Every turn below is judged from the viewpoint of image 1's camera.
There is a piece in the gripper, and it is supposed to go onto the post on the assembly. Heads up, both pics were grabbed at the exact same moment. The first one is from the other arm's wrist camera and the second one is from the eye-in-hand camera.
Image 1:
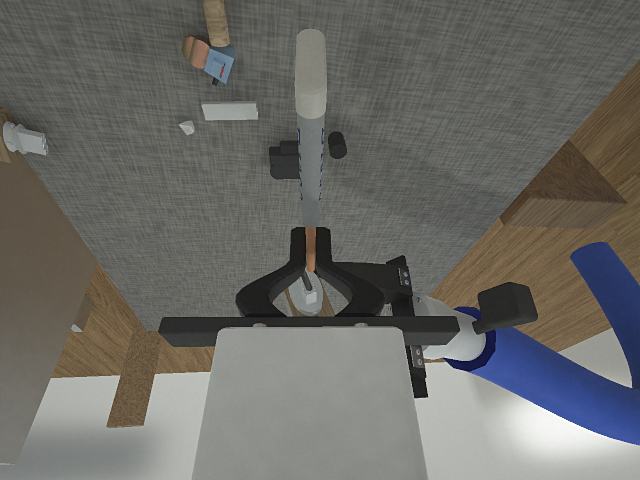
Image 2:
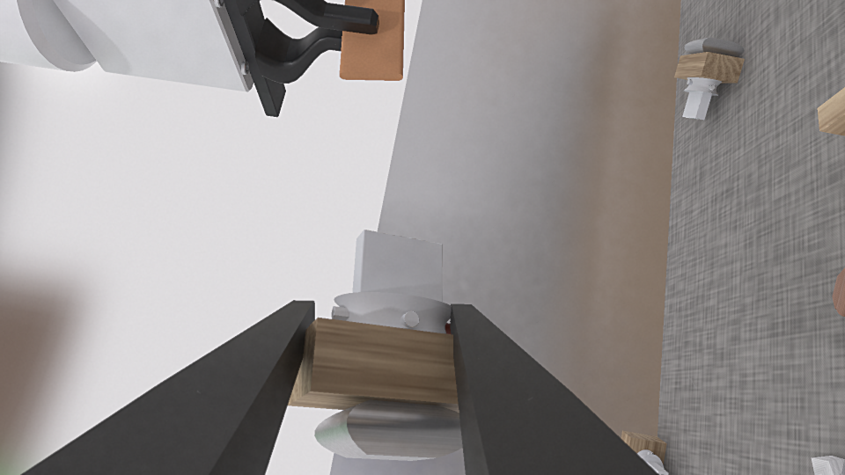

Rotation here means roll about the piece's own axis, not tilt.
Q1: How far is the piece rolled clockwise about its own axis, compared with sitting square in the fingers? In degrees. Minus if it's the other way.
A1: -21
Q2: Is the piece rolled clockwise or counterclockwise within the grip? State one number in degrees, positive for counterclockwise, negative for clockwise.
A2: 21
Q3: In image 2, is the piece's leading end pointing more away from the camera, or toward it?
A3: away
